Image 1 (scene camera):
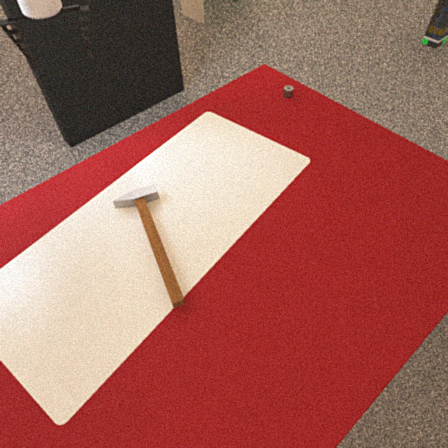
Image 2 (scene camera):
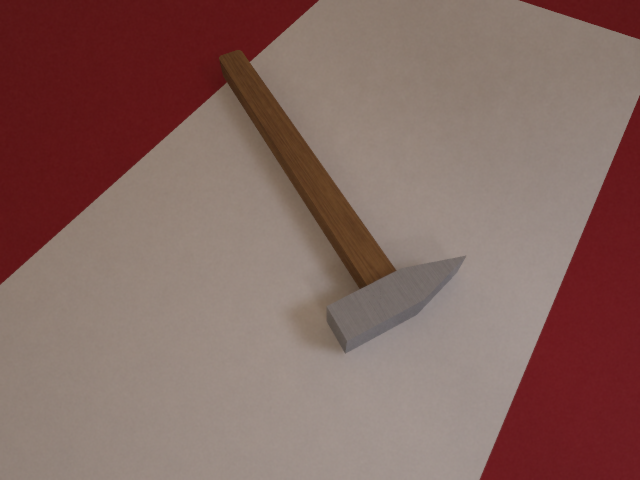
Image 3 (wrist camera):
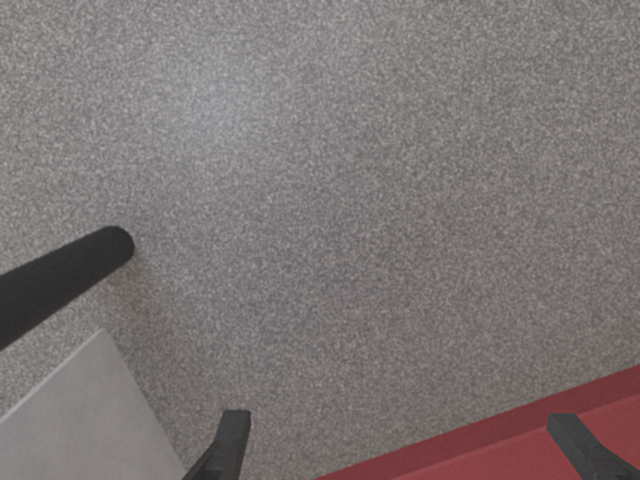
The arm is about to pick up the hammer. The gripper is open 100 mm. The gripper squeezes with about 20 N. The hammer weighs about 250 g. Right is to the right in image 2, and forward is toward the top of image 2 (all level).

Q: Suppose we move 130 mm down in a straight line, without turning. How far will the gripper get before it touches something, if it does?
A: About 124 mm
